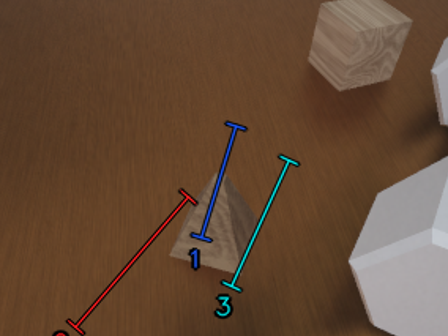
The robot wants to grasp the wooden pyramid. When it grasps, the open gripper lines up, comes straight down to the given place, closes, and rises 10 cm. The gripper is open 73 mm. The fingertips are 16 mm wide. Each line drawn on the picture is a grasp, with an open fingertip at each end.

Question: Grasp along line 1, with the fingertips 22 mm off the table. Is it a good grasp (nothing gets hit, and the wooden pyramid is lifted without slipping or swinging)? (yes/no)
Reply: yes
